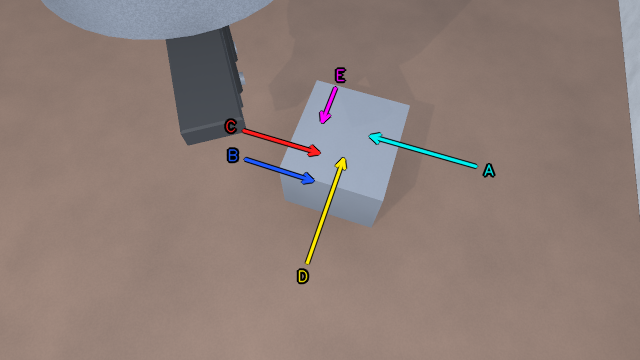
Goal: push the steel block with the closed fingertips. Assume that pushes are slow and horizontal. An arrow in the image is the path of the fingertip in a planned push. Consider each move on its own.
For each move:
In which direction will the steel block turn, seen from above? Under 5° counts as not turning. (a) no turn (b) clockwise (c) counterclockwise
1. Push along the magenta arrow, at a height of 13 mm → c
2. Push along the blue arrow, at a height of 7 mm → c
